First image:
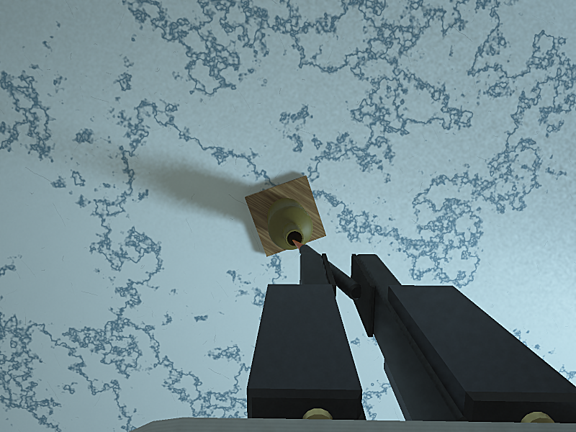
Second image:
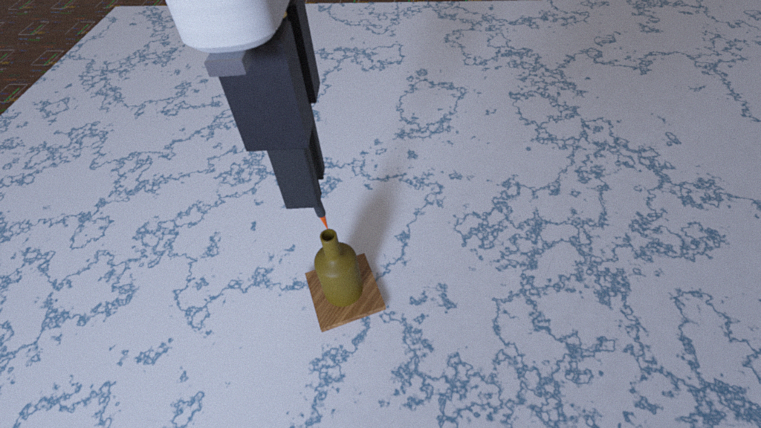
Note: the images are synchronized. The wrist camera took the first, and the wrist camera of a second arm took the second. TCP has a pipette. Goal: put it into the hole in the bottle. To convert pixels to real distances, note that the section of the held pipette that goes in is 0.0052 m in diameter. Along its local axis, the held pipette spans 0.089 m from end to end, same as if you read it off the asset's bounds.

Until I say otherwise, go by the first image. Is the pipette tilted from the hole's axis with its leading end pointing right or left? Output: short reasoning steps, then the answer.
Leading end at [293, 240]
50 mm back along its center line: [321, 263]
If it were straight, that would be at [301, 264]
The difference has a component of 19.4 px right
At about 1.98 px/mm, that's 19.4 / 1.98 = 9.8 mm
Its rear end leans asin(9.8 / 50) = 11° that way, so its leading end points left
So: Left
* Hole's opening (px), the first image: [294, 238]
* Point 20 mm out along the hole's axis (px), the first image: [297, 246]
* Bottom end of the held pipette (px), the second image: [327, 228]
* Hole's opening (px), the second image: [328, 235]
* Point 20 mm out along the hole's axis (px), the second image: [323, 218]
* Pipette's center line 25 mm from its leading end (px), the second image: [320, 212]
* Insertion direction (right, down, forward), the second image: [0.08, 0.63, 0.77]
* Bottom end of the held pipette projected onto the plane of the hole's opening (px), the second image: [328, 233]
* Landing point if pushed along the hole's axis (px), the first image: [292, 238]
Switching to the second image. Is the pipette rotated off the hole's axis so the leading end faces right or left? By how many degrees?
Right, 3°
